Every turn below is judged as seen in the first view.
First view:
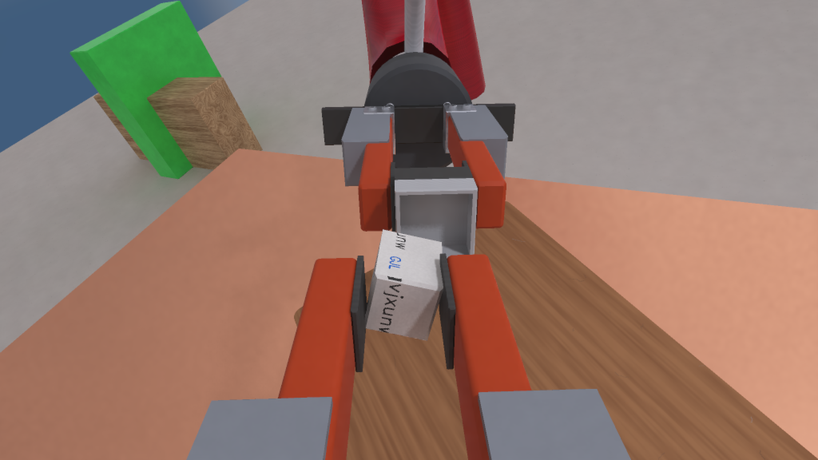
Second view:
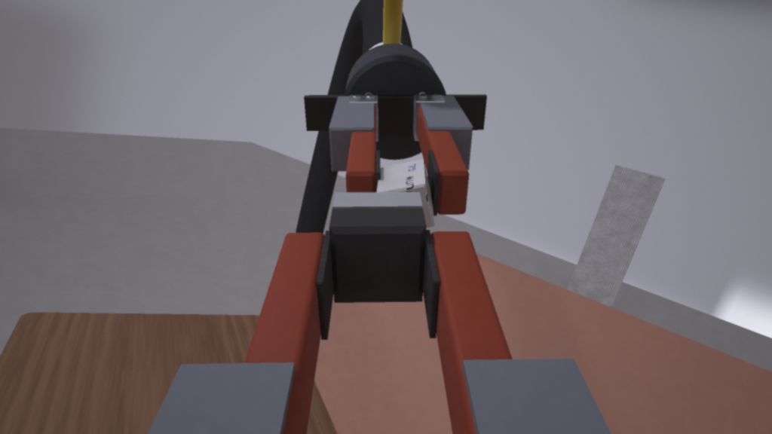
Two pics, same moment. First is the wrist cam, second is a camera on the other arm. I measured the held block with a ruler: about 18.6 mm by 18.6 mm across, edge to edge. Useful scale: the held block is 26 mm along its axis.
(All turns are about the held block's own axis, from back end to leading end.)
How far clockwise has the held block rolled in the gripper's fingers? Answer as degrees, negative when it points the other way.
14

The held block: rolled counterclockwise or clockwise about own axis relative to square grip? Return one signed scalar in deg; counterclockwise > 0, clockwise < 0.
-14

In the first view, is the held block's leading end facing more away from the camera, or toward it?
Away
